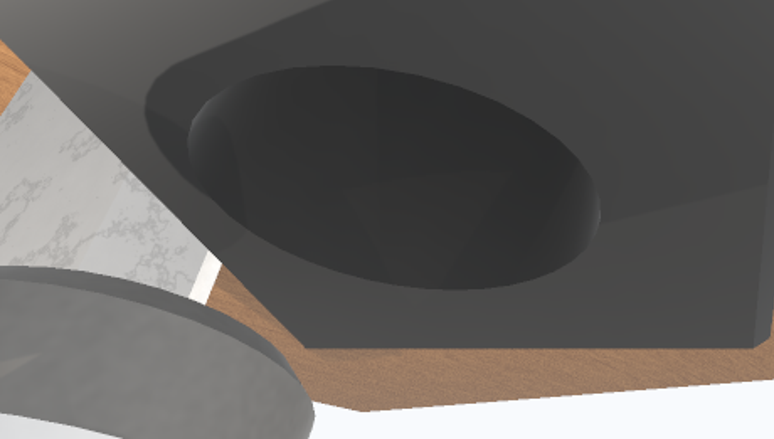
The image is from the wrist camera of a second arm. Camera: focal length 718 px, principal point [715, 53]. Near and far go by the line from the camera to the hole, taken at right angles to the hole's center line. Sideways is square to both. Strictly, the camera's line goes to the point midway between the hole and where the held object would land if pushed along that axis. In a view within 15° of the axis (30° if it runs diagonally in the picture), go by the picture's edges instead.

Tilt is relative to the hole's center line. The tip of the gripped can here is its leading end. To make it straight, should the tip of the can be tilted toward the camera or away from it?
The tip should be tilted 4° toward the camera.
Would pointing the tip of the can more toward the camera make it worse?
No
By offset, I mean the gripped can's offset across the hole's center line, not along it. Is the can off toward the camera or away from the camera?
away from the camera
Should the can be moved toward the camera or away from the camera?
toward the camera
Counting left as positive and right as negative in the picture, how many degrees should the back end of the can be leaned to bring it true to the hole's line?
-2°
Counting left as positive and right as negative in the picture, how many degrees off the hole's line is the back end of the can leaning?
2°
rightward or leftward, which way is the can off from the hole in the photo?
leftward
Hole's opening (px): [405, 199]
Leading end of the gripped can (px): [116, 359]
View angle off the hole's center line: 60°
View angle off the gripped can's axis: 69°
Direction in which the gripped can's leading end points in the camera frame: [-0.02, -0.65, 0.76]
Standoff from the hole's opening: 11 mm
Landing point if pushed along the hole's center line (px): [203, 209]
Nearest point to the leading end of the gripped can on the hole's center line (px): [352, 350]
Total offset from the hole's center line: 16 mm
